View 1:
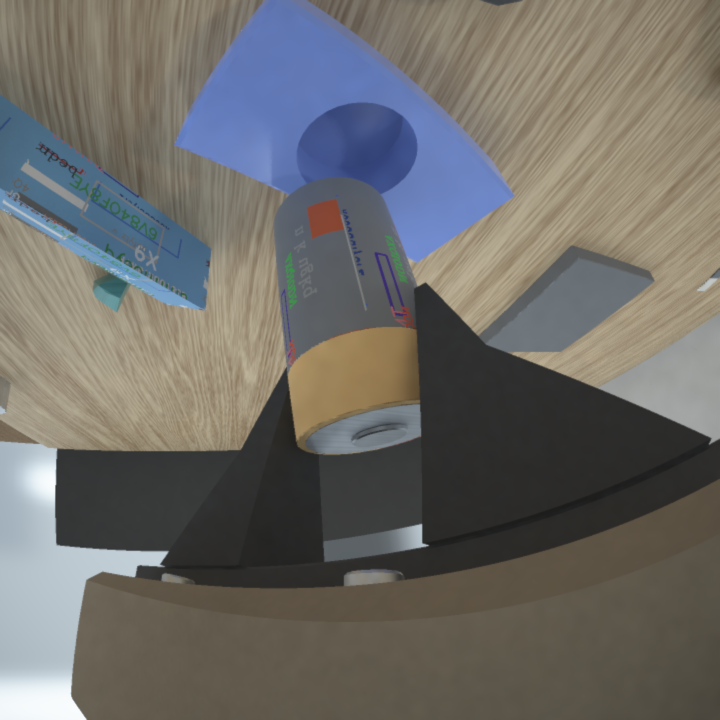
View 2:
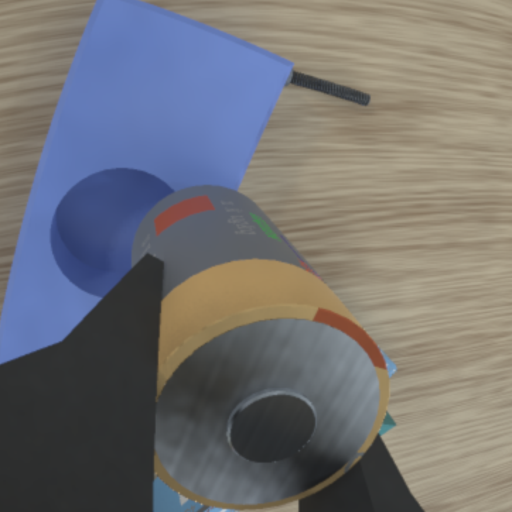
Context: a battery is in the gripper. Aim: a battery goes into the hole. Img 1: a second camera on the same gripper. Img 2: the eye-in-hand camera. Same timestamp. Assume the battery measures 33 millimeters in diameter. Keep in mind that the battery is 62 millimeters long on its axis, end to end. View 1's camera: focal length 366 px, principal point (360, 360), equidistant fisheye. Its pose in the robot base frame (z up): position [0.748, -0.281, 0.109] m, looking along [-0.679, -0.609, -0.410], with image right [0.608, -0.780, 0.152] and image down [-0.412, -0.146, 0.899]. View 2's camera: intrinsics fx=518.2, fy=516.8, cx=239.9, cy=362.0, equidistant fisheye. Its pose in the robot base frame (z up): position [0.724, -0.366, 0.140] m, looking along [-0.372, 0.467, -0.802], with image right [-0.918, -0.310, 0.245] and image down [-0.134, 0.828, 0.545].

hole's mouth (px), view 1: (358, 155)
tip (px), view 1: (331, 223)
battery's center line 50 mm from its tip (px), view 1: (367, 383)
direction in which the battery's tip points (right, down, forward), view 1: [-0.20, -0.88, 0.44]
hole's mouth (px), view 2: (120, 236)
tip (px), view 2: (204, 255)
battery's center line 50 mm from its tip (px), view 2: (252, 376)
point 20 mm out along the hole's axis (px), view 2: (124, 269)
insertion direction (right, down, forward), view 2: [-0.25, -0.54, 0.80]
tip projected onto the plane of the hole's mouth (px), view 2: (197, 240)
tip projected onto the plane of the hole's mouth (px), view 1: (328, 202)
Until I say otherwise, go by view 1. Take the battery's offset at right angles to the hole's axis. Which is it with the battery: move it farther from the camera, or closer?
Move it closer to the camera, 15.0 mm.
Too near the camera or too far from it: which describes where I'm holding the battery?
Too far from it.
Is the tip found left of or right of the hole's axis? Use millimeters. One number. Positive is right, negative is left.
-11.1
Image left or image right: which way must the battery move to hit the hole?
Image right
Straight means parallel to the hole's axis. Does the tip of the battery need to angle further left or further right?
Further right
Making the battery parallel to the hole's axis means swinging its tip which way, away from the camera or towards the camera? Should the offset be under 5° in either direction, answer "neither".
neither
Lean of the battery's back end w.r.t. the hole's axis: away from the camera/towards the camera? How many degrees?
towards, 1.8°
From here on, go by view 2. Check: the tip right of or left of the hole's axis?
right
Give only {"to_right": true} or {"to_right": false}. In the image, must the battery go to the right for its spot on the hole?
{"to_right": false}
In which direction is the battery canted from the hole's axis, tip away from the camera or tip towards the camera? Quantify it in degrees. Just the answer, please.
away, 2.3°
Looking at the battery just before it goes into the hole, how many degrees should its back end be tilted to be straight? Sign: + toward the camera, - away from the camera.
-2.3°
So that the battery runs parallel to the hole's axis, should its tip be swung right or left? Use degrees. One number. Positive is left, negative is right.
2.4
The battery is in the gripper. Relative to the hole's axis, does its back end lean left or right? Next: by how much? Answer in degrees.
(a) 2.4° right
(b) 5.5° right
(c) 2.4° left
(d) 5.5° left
c
